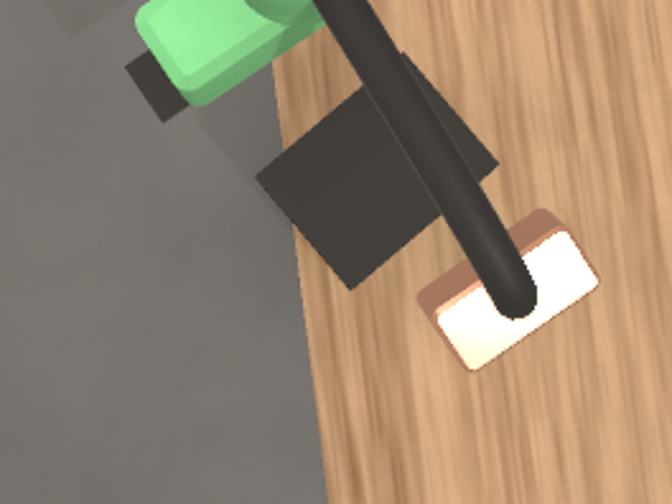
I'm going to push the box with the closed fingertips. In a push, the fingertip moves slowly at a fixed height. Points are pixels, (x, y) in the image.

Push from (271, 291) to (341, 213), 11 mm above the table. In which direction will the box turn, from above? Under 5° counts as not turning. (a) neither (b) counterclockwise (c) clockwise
a
